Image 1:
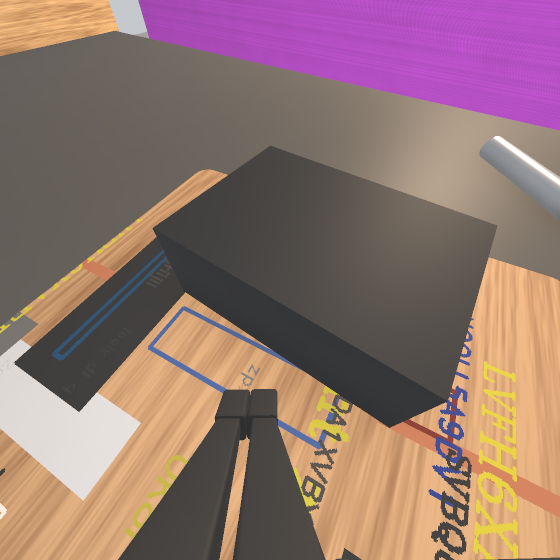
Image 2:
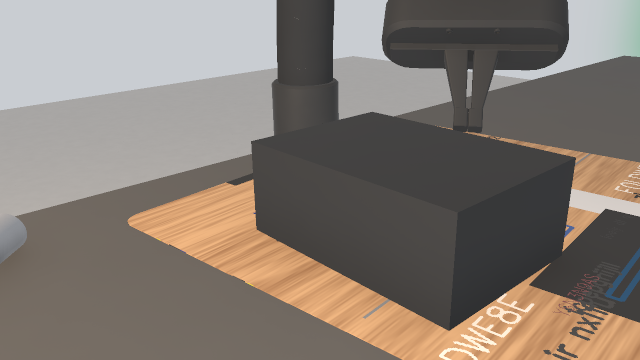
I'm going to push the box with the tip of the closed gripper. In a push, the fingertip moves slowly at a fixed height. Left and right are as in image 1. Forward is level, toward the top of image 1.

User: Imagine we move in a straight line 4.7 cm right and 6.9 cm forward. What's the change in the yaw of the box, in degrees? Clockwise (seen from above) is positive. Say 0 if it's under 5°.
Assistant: -21
